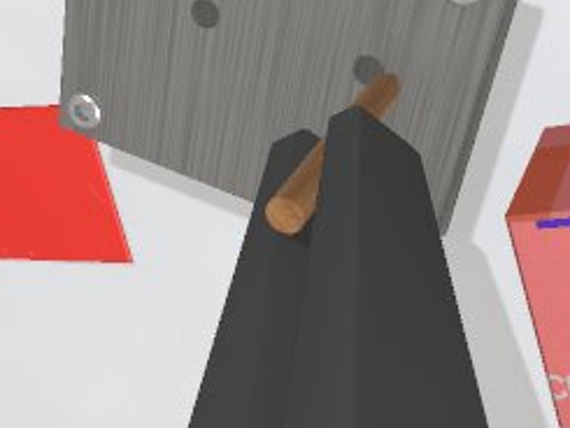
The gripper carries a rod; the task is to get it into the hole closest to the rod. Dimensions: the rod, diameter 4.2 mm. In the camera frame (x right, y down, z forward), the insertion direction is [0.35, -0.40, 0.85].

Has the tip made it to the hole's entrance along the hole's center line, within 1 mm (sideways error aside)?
Yes

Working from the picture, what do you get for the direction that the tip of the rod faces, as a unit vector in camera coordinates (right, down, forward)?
[0.34, -0.42, 0.84]

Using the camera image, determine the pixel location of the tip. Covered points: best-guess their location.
[389, 81]

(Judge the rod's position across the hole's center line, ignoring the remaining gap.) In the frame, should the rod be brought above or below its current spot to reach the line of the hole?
Above

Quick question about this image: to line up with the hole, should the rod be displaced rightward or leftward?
It should be displaced leftward.

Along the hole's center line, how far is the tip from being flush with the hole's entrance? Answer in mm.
0.2 mm

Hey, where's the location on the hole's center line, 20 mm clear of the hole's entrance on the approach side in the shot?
[309, 133]

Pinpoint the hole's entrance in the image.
[368, 70]

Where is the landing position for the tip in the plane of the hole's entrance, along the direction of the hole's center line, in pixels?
[390, 81]
